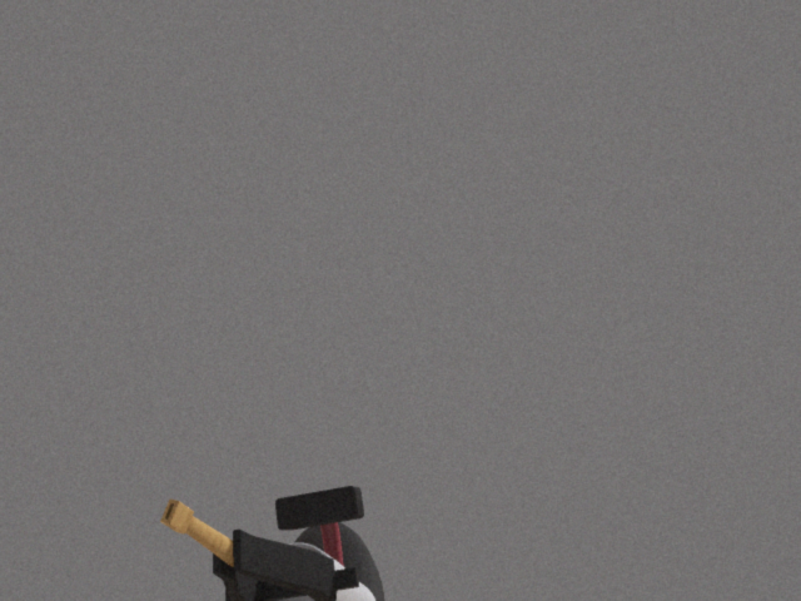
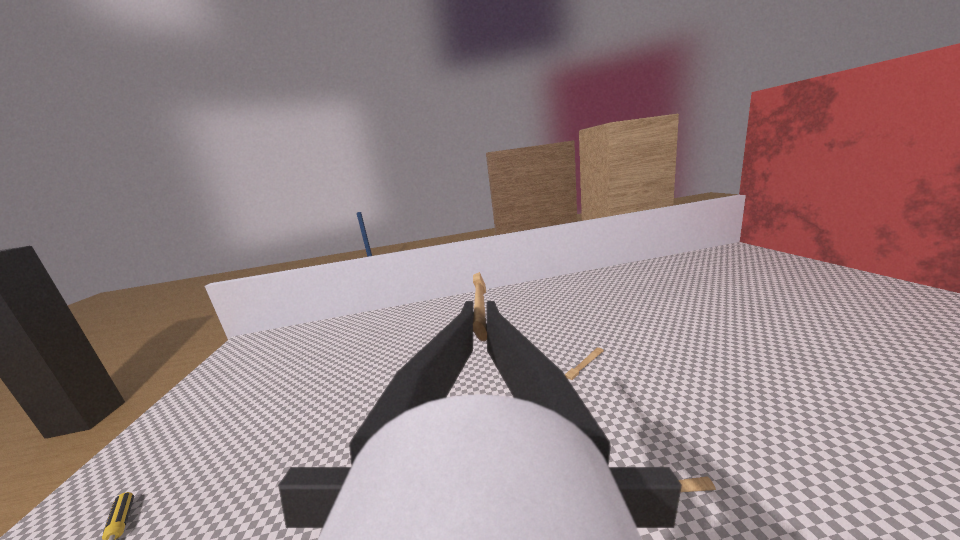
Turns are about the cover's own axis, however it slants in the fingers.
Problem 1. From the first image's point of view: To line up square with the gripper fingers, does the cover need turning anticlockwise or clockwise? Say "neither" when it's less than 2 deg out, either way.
Anticlockwise
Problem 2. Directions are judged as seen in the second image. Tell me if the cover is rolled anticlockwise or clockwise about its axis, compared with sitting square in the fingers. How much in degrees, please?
Anticlockwise, 23 deg
